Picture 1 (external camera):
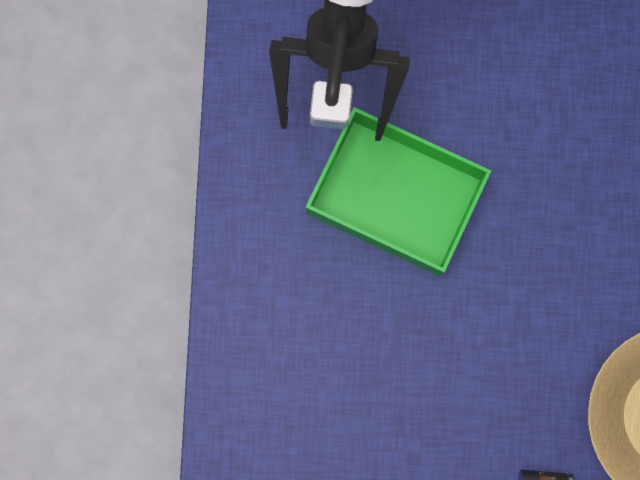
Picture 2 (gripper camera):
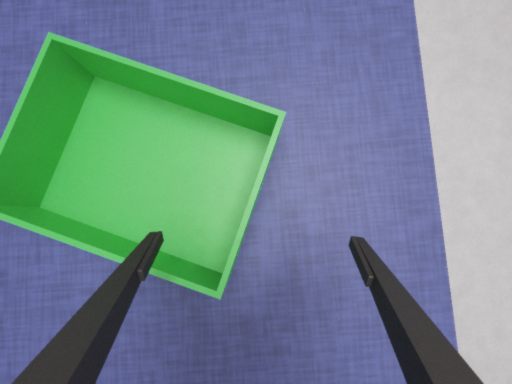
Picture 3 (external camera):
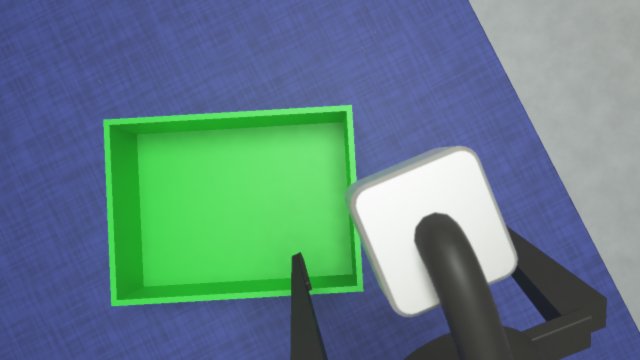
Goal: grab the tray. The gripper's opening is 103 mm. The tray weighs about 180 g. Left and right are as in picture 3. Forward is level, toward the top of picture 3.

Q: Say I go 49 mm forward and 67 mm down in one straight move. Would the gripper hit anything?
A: No
